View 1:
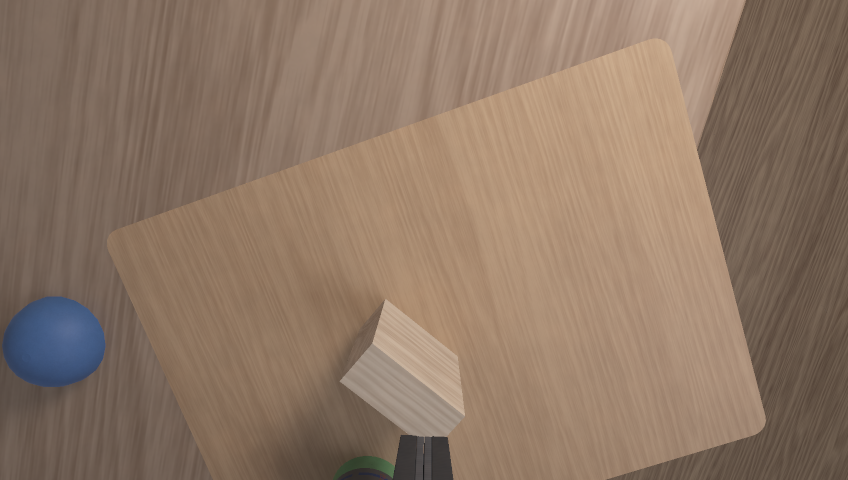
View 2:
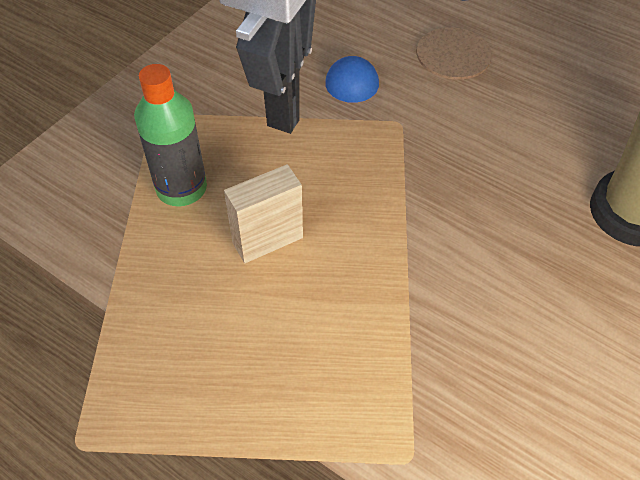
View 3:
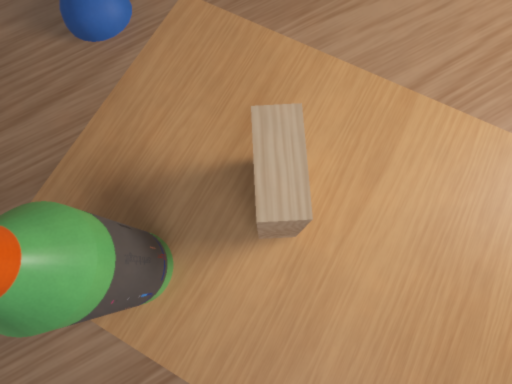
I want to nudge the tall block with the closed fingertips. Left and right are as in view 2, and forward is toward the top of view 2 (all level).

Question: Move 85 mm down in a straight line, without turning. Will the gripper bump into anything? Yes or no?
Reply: No
